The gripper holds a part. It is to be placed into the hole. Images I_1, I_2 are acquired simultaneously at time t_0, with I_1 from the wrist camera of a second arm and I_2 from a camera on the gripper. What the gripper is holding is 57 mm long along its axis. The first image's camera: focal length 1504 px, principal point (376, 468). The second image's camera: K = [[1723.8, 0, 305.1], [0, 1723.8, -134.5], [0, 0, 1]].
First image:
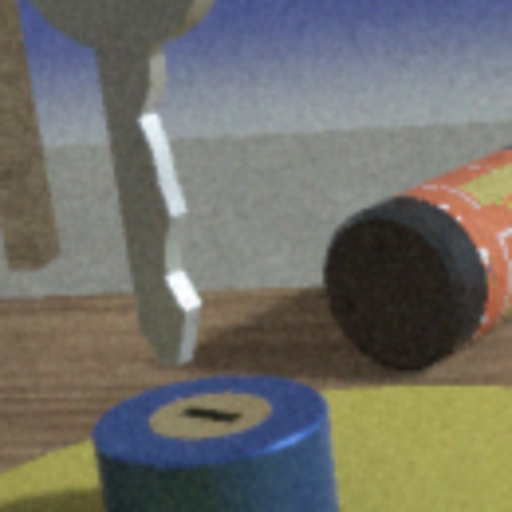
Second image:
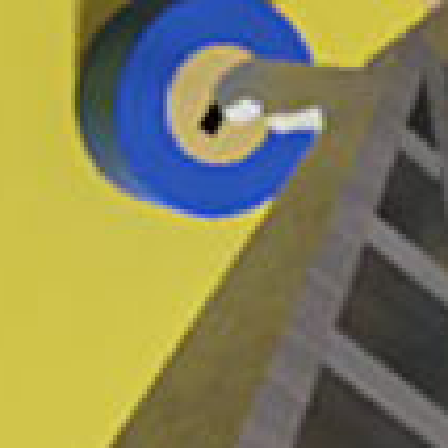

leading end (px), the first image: (177, 361)
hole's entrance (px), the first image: (210, 415)
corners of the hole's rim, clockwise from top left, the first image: (176, 415), (190, 407), (244, 415), (230, 423)
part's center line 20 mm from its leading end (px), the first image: (146, 163)
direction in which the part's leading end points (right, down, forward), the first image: [0.09, 0.91, 0.40]
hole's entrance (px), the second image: (221, 104)
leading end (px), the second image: (223, 89)
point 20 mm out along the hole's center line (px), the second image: (305, 118)
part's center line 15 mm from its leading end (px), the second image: (286, 97)
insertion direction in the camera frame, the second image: [-0.46, 0.05, 0.89]
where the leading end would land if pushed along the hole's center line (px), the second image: (195, 85)
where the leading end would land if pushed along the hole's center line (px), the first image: (187, 428)

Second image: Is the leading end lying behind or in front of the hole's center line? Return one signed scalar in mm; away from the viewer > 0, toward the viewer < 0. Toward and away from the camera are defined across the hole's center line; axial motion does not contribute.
-3.4

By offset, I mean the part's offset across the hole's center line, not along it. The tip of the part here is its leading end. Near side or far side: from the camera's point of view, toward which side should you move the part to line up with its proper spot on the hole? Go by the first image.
Far side

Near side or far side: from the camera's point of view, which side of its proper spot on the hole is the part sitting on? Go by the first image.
Near side
